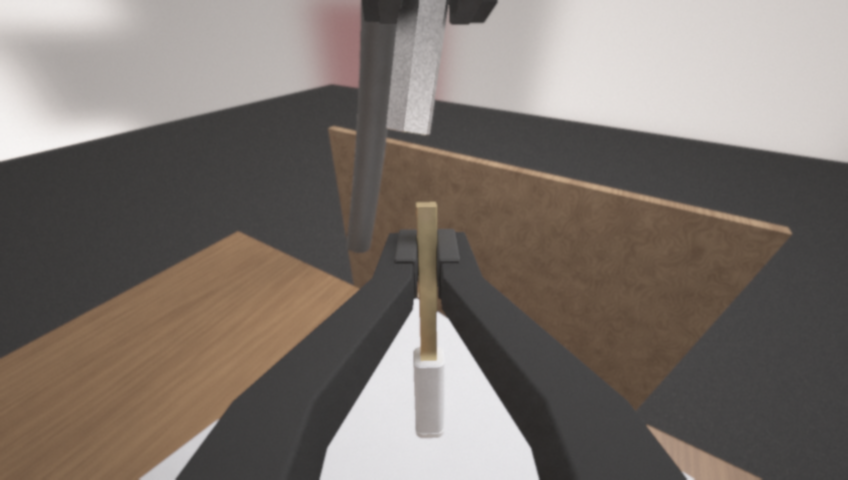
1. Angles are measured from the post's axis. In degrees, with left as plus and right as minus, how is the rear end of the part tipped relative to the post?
-10°

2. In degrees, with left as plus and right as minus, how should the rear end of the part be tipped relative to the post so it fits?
+10°

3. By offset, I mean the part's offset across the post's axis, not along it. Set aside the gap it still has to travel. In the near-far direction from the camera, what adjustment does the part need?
Move it nearer the camera.

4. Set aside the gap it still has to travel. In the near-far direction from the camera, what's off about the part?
It's too far from the camera.

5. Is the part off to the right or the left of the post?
It's off to the left.

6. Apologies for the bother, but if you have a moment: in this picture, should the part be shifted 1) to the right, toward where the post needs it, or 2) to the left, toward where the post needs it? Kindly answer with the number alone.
1

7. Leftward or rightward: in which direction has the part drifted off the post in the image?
Leftward
